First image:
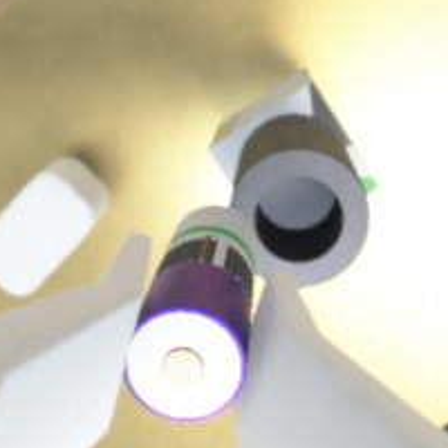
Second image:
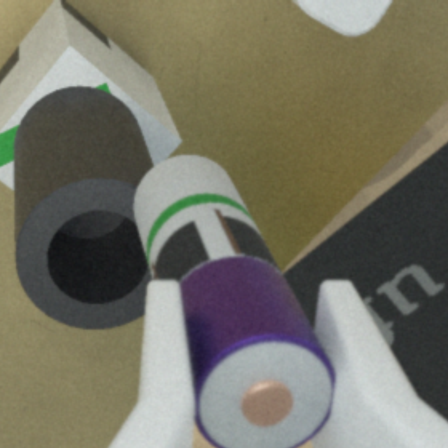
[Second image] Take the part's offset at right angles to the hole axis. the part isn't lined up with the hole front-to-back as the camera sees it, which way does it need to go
back, away from the camera
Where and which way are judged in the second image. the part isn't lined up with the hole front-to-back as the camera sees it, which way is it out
forward, toward the camera
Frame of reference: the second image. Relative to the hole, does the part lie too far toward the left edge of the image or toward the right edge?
It lies too far toward the right edge.
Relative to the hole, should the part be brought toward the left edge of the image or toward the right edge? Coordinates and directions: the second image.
It should be brought toward the left edge.
